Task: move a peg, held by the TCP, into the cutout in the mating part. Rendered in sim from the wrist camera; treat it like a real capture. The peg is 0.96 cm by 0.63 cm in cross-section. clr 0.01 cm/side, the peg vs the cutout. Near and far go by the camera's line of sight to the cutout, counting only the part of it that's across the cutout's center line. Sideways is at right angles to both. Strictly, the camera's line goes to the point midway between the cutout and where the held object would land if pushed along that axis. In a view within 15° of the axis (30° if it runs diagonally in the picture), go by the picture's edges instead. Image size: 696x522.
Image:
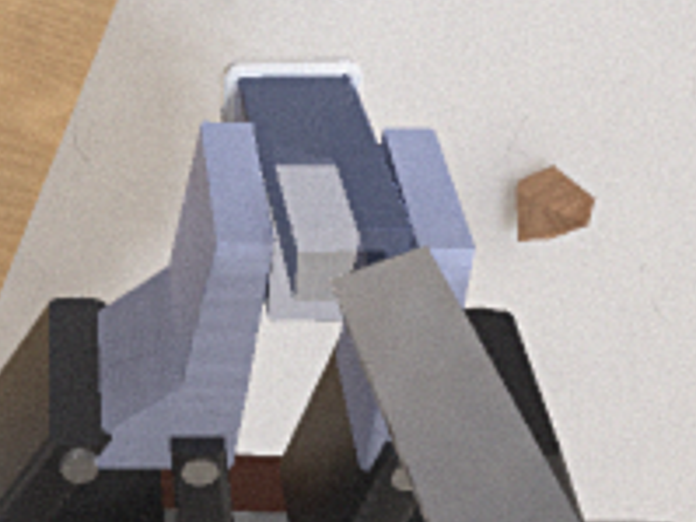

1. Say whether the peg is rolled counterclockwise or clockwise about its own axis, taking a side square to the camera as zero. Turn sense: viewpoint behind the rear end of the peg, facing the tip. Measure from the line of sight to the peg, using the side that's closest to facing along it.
Clockwise
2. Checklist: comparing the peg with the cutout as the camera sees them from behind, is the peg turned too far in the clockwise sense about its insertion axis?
No
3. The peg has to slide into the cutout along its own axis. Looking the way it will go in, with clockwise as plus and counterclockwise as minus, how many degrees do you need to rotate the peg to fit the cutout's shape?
+20°
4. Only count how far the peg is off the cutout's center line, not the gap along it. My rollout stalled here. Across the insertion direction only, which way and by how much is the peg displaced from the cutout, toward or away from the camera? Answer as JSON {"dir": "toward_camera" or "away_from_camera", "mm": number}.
{"dir": "toward_camera", "mm": 11.1}
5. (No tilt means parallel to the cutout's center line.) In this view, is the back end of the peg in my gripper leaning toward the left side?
No
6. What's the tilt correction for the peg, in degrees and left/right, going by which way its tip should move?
3° right
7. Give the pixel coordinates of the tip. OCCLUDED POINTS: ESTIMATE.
(384, 285)
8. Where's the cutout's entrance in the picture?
(339, 276)
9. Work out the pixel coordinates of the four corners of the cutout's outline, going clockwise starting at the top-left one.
(298, 252), (386, 250), (380, 300), (294, 301)
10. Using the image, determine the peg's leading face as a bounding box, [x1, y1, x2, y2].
[337, 250, 432, 320]
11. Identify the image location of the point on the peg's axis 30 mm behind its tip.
(474, 472)
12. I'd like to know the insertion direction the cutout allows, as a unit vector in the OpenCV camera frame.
[0.00, -0.57, 0.82]
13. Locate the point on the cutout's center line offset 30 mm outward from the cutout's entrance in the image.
(389, 440)
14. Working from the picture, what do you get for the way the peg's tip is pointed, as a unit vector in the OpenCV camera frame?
[-0.05, -0.53, 0.85]
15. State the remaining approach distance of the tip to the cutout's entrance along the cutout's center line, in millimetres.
21.0 mm
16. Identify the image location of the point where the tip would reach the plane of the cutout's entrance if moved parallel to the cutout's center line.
(348, 182)
